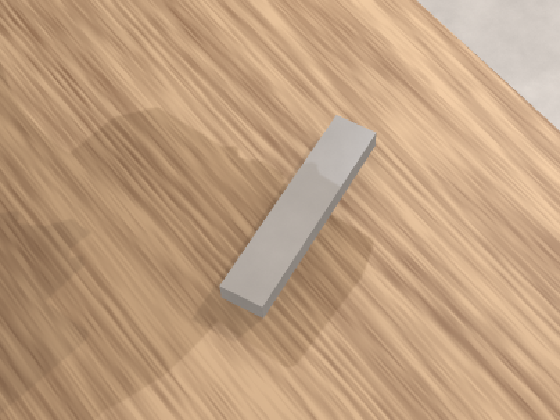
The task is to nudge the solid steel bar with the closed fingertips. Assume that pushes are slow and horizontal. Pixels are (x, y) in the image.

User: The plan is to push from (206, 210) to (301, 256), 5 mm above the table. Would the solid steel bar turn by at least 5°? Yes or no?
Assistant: Yes
